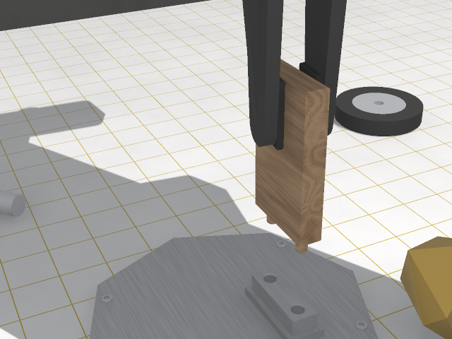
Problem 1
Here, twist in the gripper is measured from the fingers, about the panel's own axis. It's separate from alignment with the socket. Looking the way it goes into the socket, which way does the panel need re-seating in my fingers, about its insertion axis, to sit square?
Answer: Clockwise
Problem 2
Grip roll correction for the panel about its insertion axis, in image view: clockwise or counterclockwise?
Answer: clockwise
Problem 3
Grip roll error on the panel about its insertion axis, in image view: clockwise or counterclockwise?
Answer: counterclockwise
